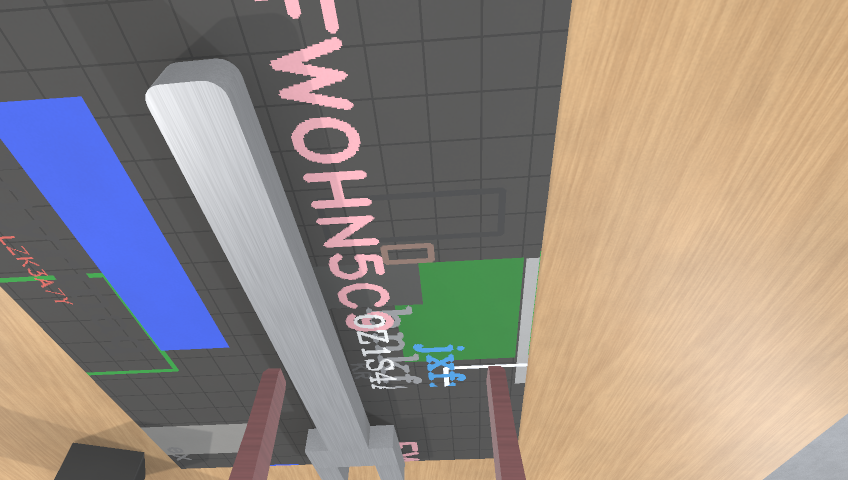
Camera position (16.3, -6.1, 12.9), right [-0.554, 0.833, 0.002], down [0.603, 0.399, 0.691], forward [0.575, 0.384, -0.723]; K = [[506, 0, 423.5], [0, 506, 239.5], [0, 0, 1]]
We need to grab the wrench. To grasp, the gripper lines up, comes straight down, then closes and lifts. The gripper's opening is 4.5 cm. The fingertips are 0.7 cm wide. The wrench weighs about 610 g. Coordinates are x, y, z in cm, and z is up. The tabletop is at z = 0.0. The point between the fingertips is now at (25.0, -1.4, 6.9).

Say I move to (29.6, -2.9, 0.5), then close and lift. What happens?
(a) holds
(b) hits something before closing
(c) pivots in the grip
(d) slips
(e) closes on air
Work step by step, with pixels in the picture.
Open fingertips: (225, 261) and (353, 259)
Their height above the table: 0.5 cm
Way in: clear.
The fingers overlap it by 0.7 cm from their tips.
Width at the pads: 2.1 cm
Once gripped, the pads press on it head-on.
Weight: about 610 g
Center of mass: (319, 370), 7.0 cm horizontally from the middle of where it's gripped
That's more twist than the pads can resist.
Answer: c

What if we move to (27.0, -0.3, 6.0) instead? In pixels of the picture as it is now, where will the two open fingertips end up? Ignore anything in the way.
(299, 392) and (469, 390)

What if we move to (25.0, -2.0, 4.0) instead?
(281, 267) and (456, 265)

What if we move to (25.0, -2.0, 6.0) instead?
(263, 332) and (460, 330)

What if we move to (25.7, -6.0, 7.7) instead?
(22, 359) and (267, 357)
